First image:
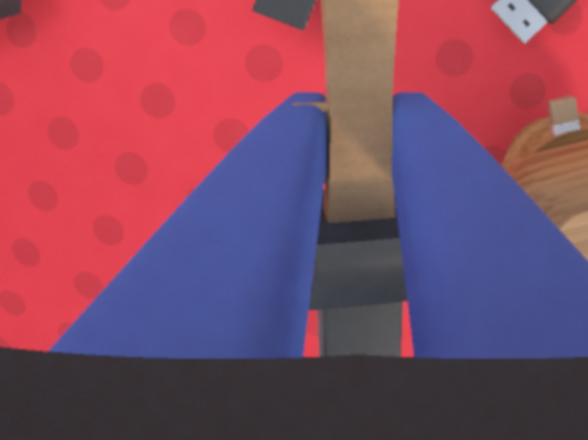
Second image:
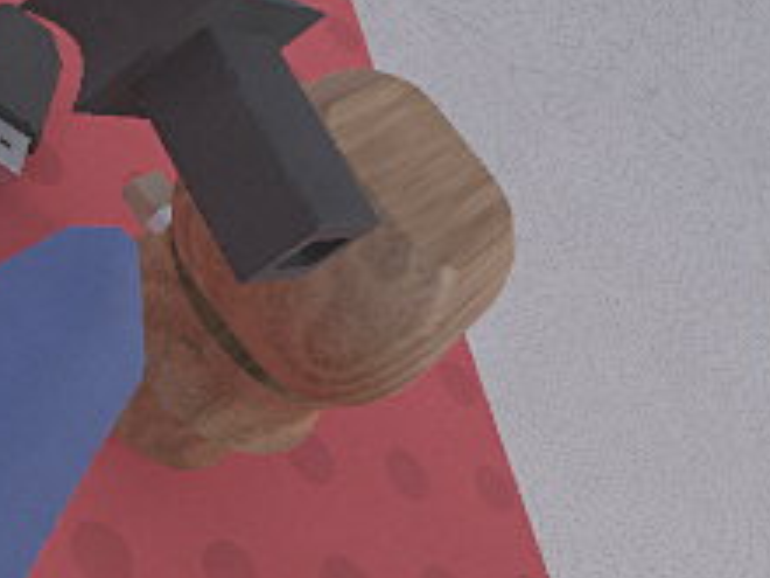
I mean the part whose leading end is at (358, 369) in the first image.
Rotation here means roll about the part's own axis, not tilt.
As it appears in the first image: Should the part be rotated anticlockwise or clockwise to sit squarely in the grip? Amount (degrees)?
Clockwise, 9.9°

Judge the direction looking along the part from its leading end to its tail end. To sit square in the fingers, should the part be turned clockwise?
No

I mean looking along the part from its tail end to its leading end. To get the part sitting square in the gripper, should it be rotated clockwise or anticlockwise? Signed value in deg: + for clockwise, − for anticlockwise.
9.9
